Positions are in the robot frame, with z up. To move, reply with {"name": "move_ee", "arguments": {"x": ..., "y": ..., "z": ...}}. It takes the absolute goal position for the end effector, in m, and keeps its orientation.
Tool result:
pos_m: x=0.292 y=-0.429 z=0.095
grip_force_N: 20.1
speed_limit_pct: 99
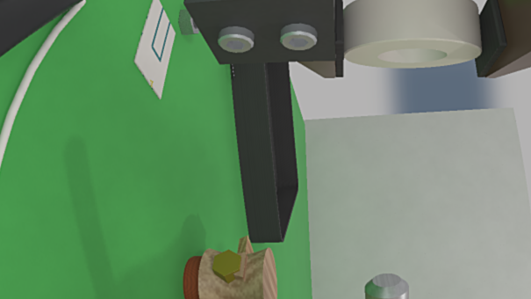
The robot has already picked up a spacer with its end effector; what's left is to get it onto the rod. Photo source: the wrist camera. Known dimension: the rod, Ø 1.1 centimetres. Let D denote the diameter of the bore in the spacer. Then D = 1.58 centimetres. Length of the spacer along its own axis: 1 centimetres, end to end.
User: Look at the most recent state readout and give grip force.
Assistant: 20.1 N
